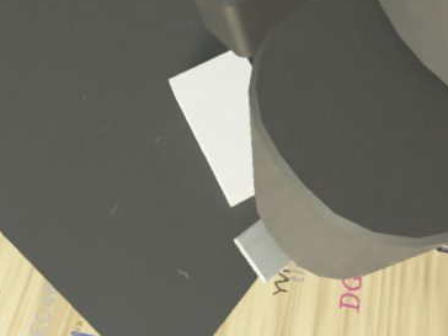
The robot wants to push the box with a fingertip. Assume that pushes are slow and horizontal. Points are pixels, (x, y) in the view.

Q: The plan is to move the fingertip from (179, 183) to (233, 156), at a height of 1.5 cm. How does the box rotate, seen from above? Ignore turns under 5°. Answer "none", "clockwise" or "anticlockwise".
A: anticlockwise
